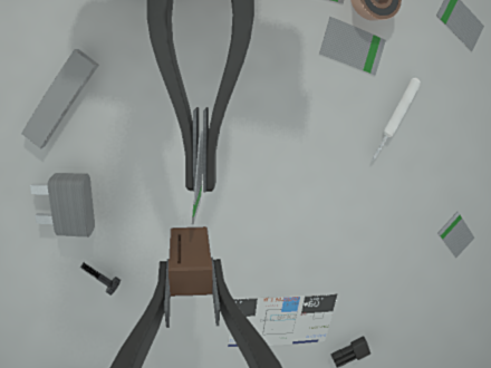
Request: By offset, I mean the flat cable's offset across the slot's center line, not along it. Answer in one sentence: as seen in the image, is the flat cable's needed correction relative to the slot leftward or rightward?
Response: Its needed correction is leftward.
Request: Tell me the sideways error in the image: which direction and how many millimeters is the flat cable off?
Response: Right, 8.9 mm
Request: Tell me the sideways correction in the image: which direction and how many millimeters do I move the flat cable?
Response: Left, 8.9 mm
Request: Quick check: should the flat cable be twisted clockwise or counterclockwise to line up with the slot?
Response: counterclockwise
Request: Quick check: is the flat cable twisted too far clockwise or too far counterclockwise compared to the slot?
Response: clockwise
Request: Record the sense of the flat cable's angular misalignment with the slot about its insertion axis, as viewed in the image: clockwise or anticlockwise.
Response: clockwise
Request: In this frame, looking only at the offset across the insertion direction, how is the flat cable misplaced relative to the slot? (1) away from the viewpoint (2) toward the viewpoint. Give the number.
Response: 1
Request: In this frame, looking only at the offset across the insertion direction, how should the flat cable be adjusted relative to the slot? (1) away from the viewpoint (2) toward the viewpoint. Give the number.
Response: 2
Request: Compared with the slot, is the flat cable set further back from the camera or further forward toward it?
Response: Further back
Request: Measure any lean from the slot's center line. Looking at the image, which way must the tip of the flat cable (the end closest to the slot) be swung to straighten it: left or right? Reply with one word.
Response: right
